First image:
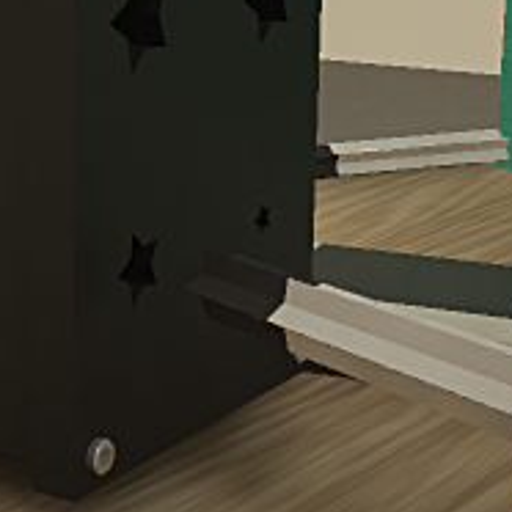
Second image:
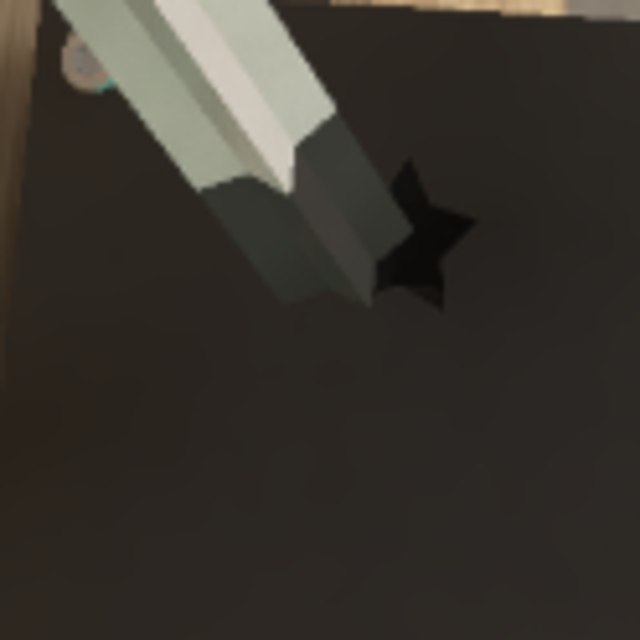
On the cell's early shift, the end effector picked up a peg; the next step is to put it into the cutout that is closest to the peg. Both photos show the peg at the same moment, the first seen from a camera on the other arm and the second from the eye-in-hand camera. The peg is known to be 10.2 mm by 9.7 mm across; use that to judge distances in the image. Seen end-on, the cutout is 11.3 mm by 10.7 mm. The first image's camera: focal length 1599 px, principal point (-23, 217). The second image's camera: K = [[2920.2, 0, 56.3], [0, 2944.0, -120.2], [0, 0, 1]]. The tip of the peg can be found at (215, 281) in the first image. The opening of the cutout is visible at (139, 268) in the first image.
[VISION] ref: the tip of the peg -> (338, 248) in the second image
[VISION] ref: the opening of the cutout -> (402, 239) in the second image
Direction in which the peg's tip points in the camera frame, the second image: [0.37, 0.51, 0.78]
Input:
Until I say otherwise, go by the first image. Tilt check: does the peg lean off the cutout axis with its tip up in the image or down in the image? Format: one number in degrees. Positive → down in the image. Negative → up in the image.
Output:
-7
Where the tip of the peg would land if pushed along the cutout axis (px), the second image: (396, 254)
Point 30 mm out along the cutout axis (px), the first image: (328, 301)
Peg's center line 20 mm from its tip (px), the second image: (246, 115)
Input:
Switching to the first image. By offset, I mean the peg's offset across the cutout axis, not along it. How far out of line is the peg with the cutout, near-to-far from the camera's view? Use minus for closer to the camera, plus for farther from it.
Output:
+1.2 mm
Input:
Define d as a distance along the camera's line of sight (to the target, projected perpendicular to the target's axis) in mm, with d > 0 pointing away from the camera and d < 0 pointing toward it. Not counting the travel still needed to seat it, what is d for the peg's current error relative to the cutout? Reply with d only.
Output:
1.2
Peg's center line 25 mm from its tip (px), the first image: (334, 325)
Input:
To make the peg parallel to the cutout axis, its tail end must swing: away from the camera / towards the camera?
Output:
Away
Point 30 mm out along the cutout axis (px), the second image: (243, 221)
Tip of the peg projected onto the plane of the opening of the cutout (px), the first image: (143, 268)
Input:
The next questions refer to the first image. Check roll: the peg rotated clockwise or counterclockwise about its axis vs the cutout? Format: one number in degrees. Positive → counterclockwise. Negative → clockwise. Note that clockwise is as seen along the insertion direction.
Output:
2
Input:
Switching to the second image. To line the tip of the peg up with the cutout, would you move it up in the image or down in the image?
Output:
Up
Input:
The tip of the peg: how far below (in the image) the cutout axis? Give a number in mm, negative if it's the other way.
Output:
1.1
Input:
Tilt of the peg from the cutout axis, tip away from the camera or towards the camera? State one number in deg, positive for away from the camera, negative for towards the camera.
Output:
0
